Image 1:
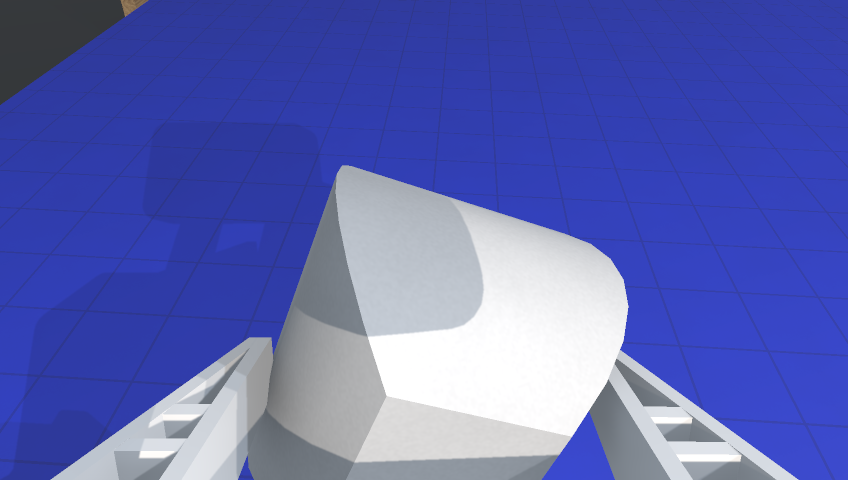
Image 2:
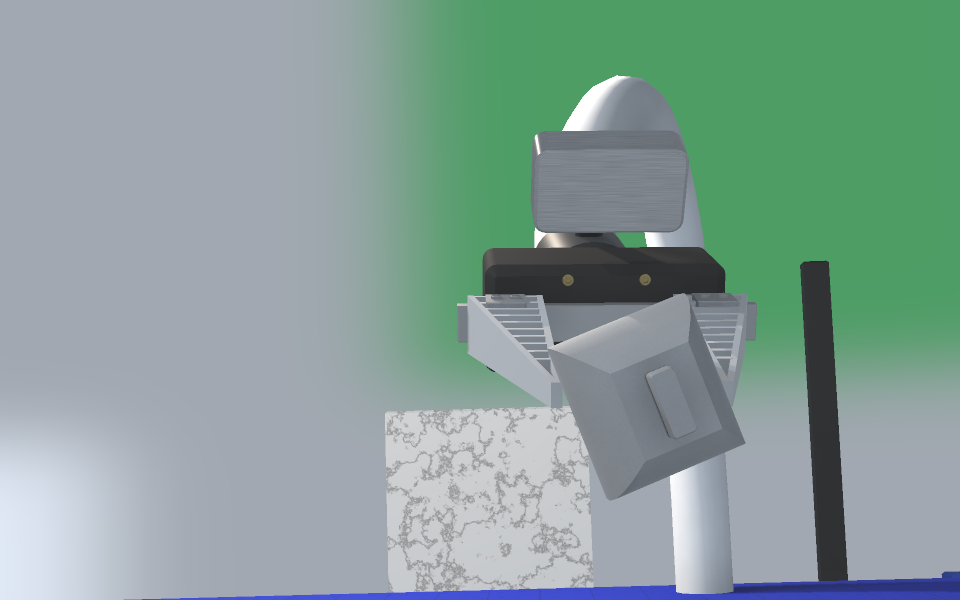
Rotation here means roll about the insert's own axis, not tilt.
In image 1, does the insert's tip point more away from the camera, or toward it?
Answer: away

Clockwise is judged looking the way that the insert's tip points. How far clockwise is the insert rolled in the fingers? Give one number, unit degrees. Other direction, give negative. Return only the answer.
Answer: +22
